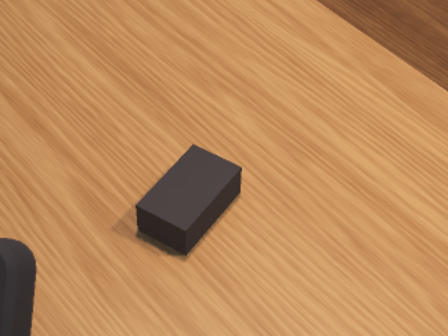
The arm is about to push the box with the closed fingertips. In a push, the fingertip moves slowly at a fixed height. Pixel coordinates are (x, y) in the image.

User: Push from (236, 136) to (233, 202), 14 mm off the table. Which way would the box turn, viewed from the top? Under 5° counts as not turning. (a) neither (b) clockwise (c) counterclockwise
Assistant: b

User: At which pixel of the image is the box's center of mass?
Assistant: (189, 198)
